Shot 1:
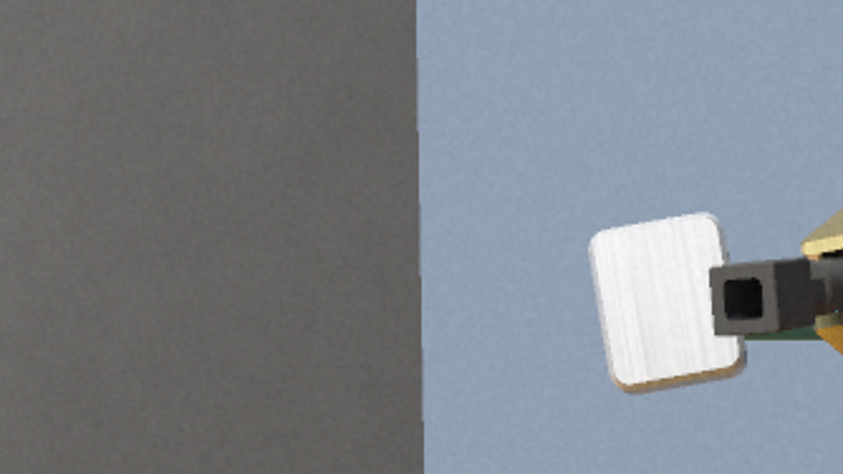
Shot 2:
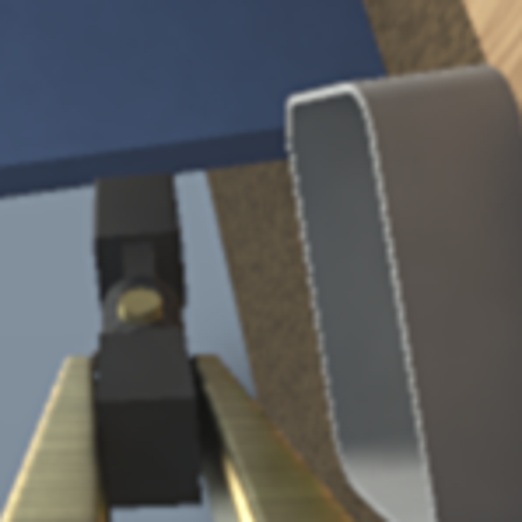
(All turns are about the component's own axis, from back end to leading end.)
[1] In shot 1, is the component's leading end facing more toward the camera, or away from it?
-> toward

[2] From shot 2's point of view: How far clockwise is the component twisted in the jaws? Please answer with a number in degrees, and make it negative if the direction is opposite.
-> -6

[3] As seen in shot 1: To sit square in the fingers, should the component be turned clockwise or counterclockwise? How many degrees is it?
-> 6° counterclockwise

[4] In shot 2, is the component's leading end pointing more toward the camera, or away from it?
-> away
